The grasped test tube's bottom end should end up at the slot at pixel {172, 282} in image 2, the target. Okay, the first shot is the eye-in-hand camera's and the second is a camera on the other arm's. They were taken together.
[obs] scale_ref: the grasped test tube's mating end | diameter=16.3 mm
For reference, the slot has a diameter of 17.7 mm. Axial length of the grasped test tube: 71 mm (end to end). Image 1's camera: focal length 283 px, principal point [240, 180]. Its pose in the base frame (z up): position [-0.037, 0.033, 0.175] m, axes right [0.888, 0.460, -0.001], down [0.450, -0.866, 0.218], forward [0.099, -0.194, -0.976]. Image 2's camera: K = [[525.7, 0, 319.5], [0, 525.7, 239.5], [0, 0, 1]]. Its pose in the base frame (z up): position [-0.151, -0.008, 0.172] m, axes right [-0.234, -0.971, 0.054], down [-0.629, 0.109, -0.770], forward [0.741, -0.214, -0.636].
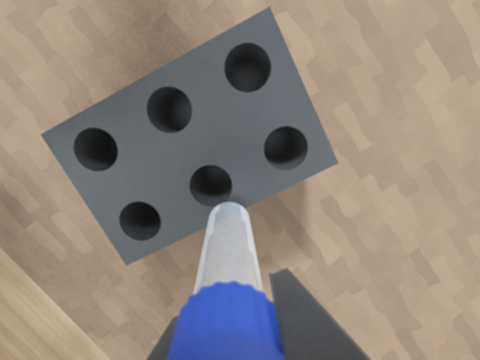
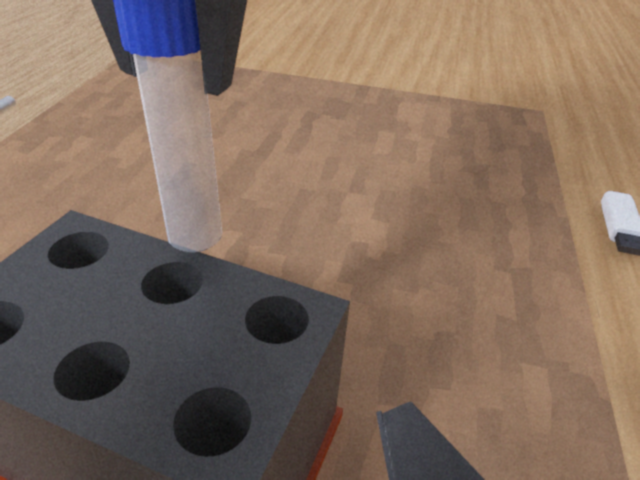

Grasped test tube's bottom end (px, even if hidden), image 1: [229, 220]
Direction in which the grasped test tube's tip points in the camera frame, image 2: [-0.03, 0.79, 0.62]
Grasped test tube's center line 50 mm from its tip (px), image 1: [228, 299]
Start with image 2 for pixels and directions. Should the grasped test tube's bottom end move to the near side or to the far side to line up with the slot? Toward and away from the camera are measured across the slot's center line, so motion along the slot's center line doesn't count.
Near side
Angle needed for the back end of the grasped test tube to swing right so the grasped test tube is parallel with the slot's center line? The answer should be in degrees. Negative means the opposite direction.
+1
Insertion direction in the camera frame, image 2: [-0.05, 0.77, 0.64]
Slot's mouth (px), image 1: [210, 186]
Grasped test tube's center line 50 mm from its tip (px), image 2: [172, 78]
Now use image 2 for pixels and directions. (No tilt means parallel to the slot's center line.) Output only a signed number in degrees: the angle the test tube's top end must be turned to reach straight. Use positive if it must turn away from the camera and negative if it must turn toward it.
-2
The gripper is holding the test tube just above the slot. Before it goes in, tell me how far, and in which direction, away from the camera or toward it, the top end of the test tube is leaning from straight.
2 degrees, away from the camera
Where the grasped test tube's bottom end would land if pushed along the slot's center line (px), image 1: [229, 216]
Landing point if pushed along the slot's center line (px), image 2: [197, 251]
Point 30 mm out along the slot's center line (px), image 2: [157, 198]
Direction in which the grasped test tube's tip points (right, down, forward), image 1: [-0.04, -0.22, 0.98]
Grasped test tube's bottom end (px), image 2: [195, 237]
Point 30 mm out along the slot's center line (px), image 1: [200, 209]
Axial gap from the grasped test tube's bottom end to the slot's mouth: 5.6 mm
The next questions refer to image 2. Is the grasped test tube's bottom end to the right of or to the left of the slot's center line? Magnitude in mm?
Right, 8.7 mm
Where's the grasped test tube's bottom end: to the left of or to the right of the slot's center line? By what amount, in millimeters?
Right, 8.7 mm
